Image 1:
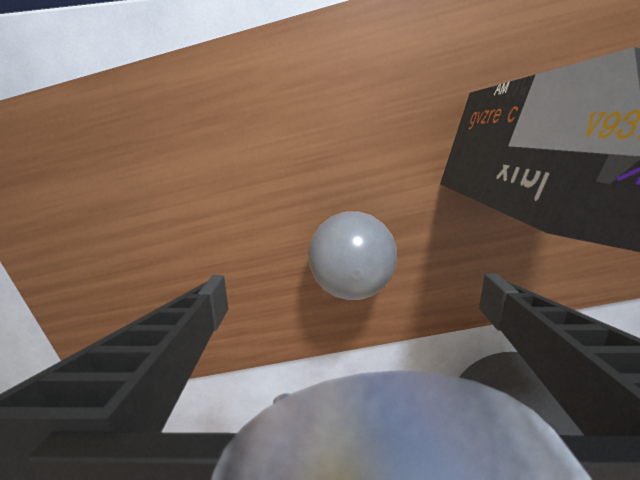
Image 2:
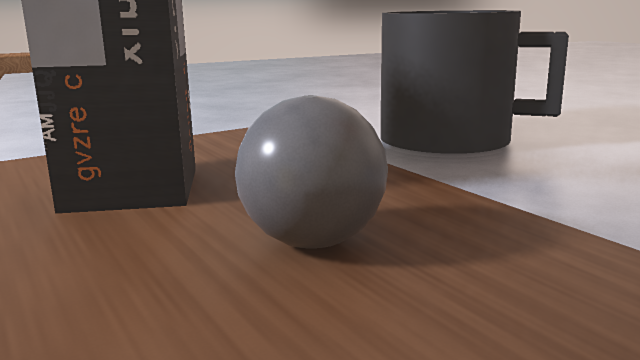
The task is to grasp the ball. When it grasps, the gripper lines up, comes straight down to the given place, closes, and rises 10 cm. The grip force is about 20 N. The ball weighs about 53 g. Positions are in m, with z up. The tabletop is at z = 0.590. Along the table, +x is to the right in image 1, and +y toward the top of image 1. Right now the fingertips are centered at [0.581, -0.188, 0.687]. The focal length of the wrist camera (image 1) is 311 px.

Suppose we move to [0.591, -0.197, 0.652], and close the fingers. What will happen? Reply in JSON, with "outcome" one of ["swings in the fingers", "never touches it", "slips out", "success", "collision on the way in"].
{"outcome": "never touches it"}
